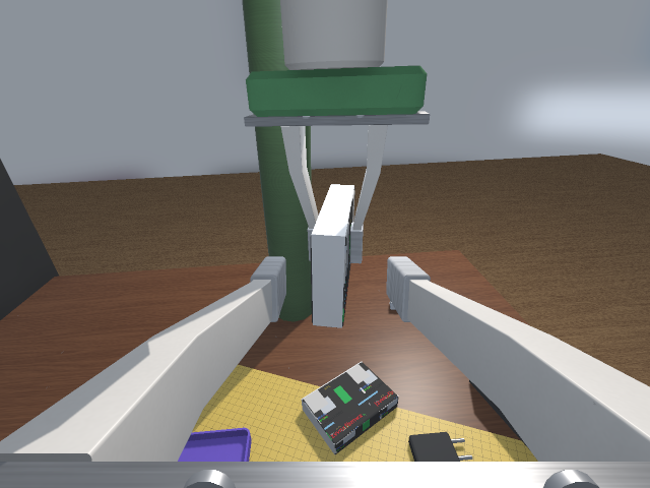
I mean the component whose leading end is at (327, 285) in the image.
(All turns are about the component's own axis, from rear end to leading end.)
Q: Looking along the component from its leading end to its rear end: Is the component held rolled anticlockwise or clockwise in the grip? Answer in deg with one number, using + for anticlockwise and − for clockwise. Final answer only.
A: -2
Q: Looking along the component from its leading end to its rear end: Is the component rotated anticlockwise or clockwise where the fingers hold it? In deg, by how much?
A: 2° clockwise
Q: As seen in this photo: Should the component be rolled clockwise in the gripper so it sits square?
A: no
